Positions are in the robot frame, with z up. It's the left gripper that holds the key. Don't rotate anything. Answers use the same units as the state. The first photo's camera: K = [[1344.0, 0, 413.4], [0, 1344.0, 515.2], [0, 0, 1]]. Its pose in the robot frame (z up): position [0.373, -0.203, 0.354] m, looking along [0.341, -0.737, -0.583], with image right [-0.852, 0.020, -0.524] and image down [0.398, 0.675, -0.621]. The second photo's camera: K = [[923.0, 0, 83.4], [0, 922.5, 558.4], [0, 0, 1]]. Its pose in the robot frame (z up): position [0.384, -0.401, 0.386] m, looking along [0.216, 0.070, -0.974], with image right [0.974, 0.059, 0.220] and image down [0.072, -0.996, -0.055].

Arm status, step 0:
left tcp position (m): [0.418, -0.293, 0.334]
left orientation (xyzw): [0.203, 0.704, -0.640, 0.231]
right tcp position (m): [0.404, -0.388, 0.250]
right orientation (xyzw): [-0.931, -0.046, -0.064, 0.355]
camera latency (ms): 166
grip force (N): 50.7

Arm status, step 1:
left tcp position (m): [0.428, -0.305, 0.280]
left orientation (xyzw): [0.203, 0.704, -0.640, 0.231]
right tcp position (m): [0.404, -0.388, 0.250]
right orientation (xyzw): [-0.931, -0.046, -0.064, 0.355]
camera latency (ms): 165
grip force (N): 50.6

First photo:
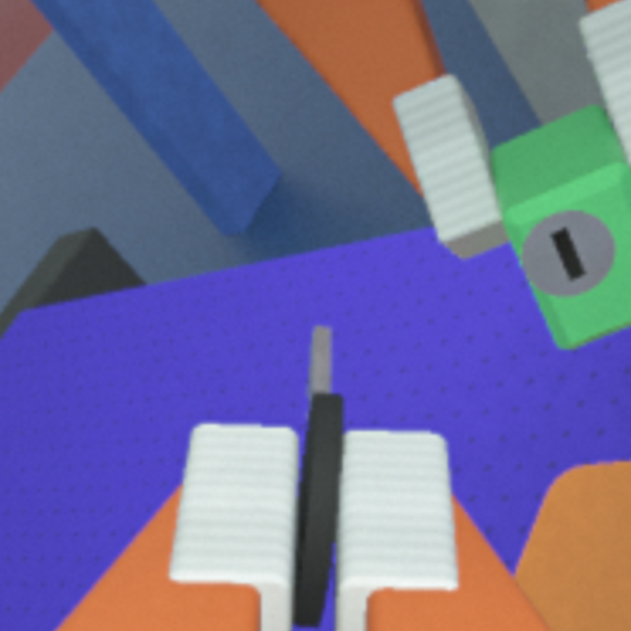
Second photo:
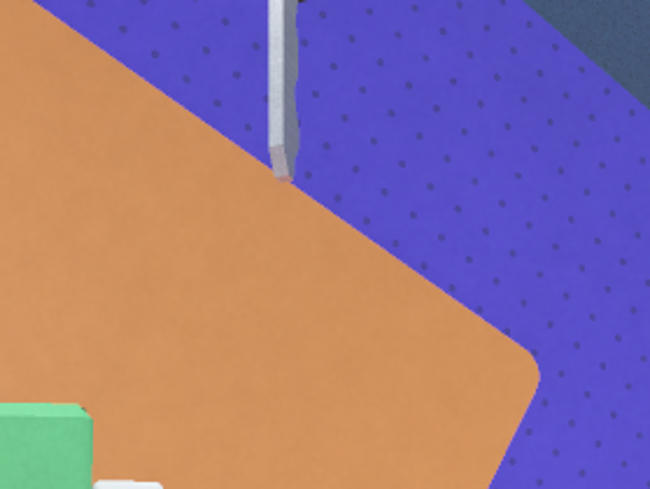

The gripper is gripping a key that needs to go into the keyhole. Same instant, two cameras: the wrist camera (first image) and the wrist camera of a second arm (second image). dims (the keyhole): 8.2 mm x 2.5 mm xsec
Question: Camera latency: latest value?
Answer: 165 ms
